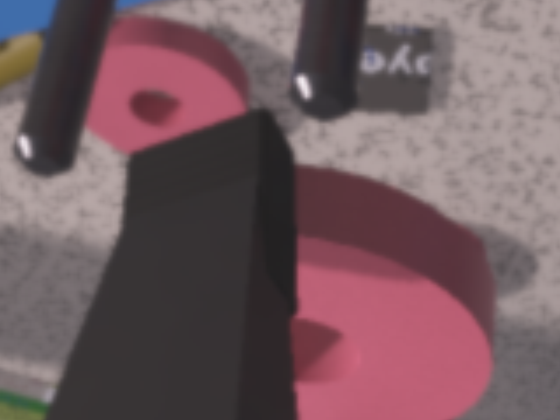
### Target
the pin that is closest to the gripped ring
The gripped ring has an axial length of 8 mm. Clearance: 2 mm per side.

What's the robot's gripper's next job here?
Swing the gripped ring's tail end 3 degrees right and 3 degrees away from the camera, pivoting on its leading end. Move the gripped ring 1.4 mm left and 4.0 mm away from the camera. Then guide it straight on.

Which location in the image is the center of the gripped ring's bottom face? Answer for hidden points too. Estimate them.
(311, 284)

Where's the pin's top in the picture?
(321, 108)

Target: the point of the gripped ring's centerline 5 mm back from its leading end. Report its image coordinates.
(304, 323)

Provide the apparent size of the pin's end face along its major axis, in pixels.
42

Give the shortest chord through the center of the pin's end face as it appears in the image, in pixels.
27

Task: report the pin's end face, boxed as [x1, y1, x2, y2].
[300, 94, 342, 122]

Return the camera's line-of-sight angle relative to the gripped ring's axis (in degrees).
56

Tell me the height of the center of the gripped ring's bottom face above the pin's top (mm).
26.7

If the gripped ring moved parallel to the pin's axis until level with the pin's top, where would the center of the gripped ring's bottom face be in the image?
(337, 87)

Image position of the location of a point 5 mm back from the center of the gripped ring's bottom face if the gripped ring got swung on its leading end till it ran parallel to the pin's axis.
(306, 325)
